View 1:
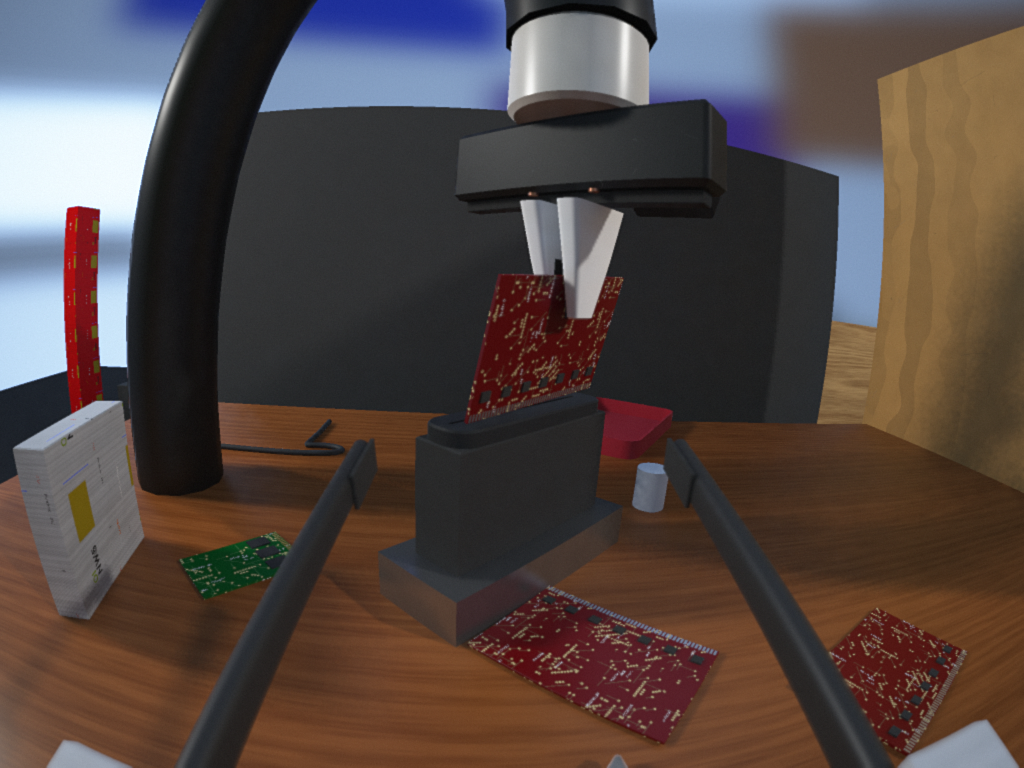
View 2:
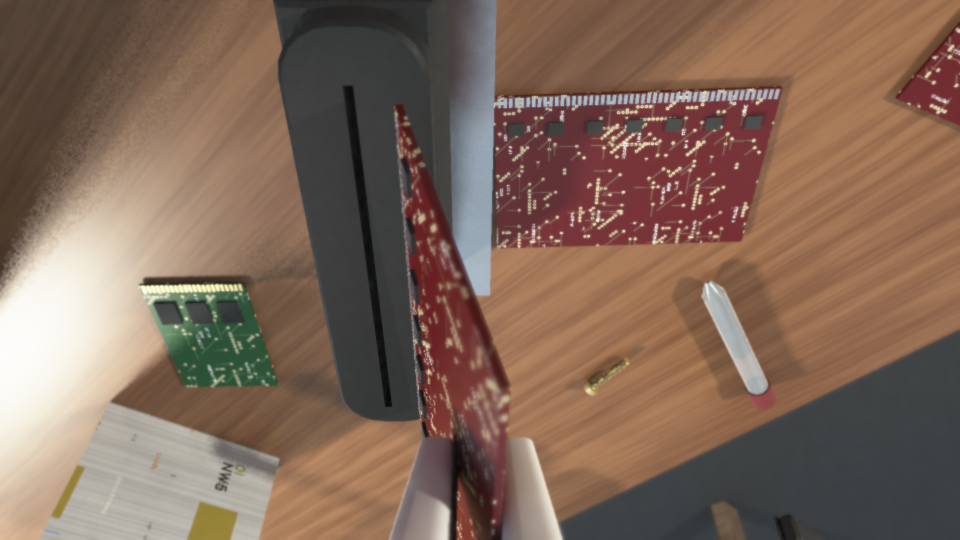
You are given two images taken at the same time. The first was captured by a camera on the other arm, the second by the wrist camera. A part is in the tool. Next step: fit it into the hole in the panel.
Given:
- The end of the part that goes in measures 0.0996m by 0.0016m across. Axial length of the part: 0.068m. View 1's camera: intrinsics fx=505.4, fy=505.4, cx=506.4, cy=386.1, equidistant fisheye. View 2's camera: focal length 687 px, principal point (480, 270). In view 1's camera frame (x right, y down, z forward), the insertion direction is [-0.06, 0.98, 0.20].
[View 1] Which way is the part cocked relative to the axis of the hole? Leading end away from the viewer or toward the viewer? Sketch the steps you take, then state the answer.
If it were straight, the part would be seen about 77° from end-on
It's seen about 66° from end-on
Its back end leans 77 - 66 = 11° toward the viewer, so its leading end points away from the viewer
Answer: away
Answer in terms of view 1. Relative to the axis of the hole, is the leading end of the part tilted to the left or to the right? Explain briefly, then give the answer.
Leading end at (535, 402)
50 mm back along its center line: (561, 310)
If it were straight, that would be at (542, 304)
The difference has a component of 19.0 px to the right
At about 2.05 px/mm, that's 19.0 / 2.05 = 9.3 mm
Its back end leans asin(9.3 / 50) = 11° that way, so its leading end points to the left
Answer: left
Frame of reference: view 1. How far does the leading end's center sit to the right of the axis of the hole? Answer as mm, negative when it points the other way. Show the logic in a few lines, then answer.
Leading end at (535, 402), hole at (519, 408)
Gap along the axis ≈ 4.7 mm
Pushed straight in, it lands at (535, 411)
Its miss has a component of 15.5 px to the right
Scale that way ≈ 1.93 px/mm
Offset = 15.5 / 1.93 = 8.0 mm
Answer: 8.0
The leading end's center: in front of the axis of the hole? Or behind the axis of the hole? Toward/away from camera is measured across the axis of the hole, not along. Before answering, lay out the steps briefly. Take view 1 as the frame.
View 1: leading end at (535, 402), hole at (519, 408)
View 2: leading end at (412, 290), hole at (372, 277)
Let g be the gap along the axis, d the offset away from view 1's camera, and s the offset to the right in view 1
s ≈ 8.1 mm
In view 1 it looks 3.1 mm out along the axis: 0.97 g + 0.24 d = 3.1
In view 2 it looks 9.7 mm across the axis (right is positive): -0.78 d + 0.63 s = 9.7
Solving: g = 4.7 mm, d = -5.9 mm
Answer: in front
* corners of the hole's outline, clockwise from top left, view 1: (451, 422), (569, 396), (572, 396), (454, 423)
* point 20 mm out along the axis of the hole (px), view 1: (522, 370)
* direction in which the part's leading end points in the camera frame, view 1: [-0.23, 0.89, 0.40]
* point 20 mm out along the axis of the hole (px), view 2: (361, 338)
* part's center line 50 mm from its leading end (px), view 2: (466, 475)
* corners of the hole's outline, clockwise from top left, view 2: (343, 95), (354, 95), (391, 402), (384, 402)
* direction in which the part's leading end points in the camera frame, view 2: [-0.27, -0.67, 0.69]
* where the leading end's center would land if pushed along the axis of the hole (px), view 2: (413, 277)
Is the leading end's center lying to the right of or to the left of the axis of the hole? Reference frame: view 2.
right
